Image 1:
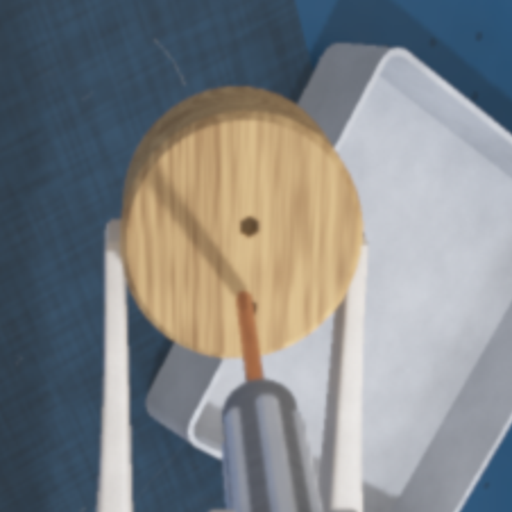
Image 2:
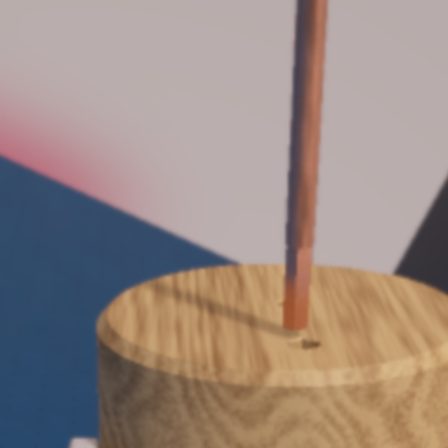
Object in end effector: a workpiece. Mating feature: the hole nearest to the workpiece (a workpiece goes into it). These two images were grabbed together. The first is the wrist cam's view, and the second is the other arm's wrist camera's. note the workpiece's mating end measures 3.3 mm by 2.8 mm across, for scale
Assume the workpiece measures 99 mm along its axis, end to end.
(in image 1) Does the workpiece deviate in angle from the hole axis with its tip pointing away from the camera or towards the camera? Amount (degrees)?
5° towards
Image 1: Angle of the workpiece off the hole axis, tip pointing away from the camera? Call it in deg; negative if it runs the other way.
-5
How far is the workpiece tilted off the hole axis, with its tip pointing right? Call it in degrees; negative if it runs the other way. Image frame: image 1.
2
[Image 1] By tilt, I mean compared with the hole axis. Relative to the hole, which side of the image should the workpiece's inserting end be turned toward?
Left
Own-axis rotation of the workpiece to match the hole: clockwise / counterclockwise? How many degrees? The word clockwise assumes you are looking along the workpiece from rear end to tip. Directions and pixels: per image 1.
Hard to tell from this view: somewhere between 8° clockwise and 24° counterclockwise. I'd look again from closer, or from another side.
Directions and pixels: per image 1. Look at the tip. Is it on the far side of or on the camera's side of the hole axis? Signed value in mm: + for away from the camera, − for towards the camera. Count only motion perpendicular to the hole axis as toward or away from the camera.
-2.7
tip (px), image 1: (243, 297)
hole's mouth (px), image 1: (246, 308)
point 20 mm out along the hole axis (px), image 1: (253, 341)
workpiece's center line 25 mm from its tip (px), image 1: (251, 352)
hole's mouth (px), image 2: (303, 343)
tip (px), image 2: (295, 325)
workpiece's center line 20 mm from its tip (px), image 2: (304, 154)
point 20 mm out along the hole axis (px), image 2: (312, 167)
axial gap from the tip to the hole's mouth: 1.3 mm
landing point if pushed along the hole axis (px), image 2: (294, 336)
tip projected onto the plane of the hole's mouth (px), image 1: (243, 295)
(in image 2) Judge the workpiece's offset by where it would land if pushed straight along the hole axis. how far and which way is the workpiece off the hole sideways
1.1 mm left
